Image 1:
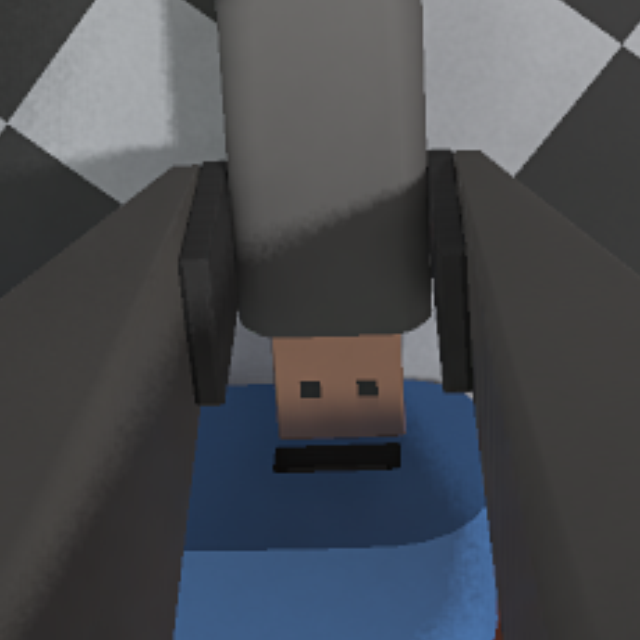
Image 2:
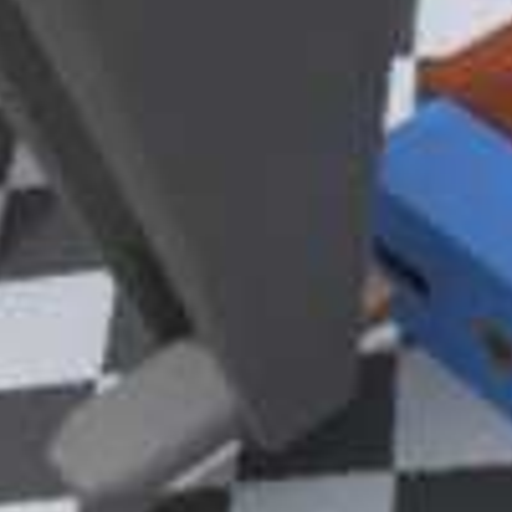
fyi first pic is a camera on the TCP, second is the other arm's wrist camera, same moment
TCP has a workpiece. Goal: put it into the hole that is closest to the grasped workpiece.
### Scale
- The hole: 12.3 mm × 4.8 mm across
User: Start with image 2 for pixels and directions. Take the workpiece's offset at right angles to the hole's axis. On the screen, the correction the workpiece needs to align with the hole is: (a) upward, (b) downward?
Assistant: (b) downward
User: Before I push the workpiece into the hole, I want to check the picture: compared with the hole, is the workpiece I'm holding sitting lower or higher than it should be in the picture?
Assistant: higher
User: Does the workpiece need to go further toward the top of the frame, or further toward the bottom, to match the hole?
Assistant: Further toward the bottom
